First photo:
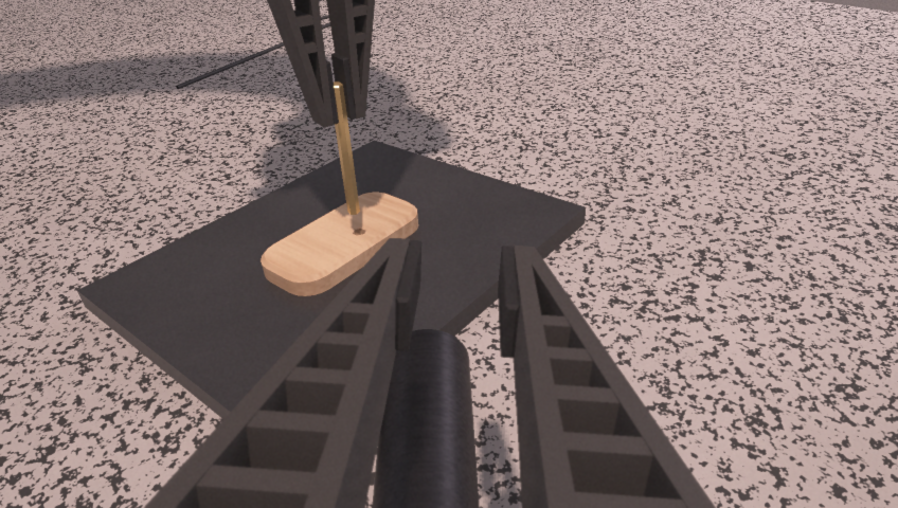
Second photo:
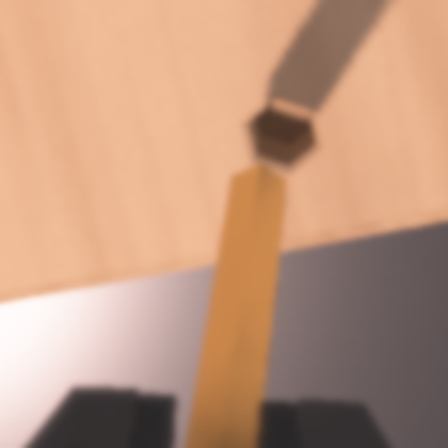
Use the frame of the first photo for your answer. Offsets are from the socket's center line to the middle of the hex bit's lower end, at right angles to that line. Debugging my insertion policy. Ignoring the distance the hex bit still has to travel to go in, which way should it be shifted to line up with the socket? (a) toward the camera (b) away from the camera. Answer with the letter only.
b
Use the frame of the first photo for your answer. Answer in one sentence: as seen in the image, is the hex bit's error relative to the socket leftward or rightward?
Its error is leftward.
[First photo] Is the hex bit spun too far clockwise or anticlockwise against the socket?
clockwise
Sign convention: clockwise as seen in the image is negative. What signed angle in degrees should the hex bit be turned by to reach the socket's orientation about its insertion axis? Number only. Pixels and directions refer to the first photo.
16
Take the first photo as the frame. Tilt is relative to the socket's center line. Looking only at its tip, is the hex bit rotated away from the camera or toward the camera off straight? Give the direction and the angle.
Away from the camera, 4°
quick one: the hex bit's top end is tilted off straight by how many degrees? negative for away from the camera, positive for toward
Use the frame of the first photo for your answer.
+4°
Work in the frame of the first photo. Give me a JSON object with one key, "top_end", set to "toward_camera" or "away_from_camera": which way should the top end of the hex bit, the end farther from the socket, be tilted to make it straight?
{"top_end": "away_from_camera"}
